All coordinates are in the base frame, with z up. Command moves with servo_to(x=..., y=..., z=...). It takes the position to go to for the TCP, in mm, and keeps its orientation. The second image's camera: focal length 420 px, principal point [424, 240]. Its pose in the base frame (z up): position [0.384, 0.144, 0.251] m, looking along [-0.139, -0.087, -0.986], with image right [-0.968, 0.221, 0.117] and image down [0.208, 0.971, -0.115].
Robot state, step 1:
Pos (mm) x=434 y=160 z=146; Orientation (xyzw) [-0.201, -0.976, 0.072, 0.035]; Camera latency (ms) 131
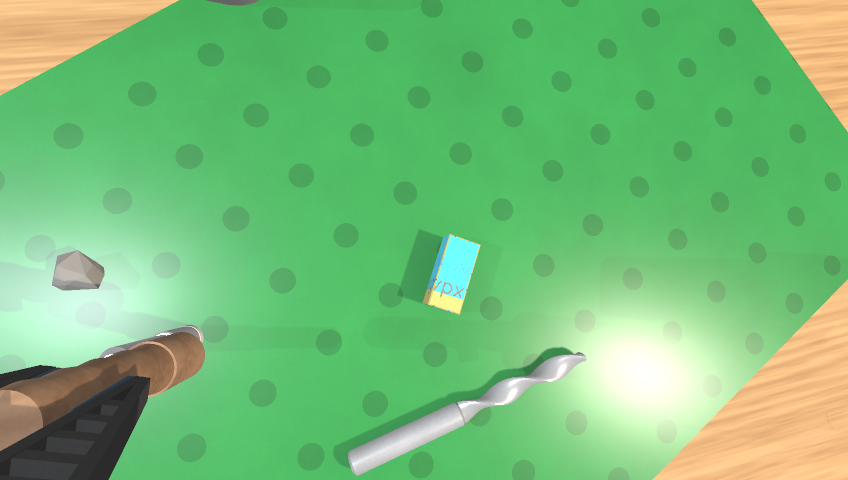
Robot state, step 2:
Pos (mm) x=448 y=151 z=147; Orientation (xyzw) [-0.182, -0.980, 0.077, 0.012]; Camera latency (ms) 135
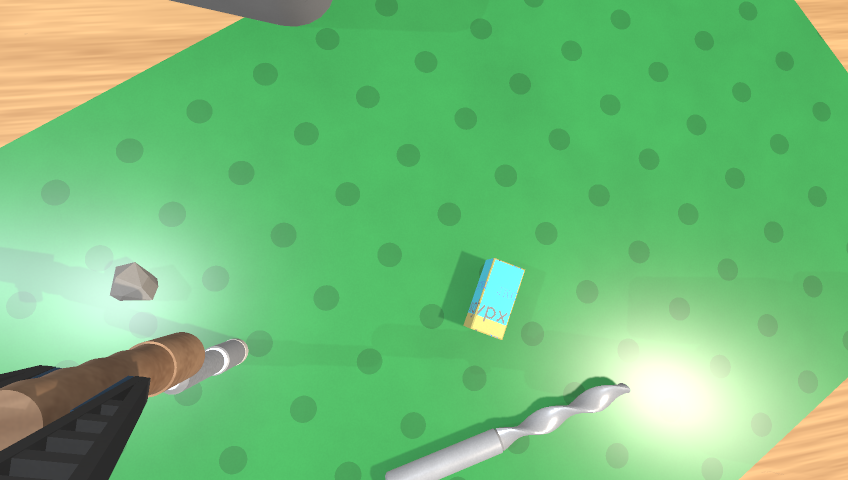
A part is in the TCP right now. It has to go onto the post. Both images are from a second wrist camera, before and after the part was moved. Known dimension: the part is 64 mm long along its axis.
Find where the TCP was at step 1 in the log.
x=434 y=160 z=146
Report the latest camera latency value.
135 ms
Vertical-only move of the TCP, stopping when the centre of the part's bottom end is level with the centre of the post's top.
servo_to(x=448, y=151, z=145)
